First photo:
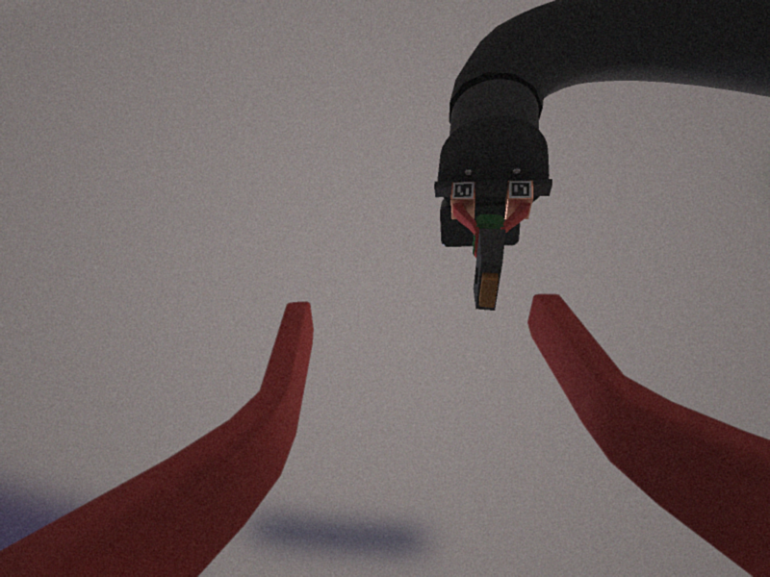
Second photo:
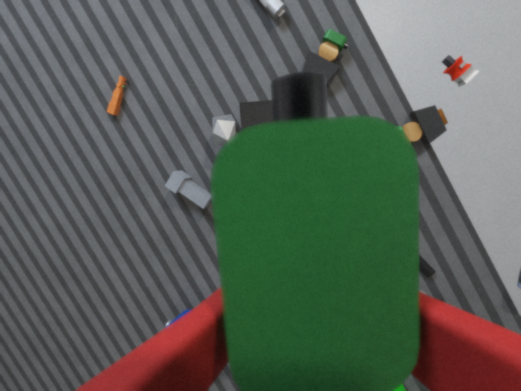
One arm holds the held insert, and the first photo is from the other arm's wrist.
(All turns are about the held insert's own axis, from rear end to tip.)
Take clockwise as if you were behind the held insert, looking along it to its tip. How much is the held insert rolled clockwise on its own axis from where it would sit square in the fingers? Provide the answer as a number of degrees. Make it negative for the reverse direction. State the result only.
-3.1

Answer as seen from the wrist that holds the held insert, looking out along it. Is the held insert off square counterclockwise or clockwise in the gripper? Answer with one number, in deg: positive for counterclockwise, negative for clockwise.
3.1
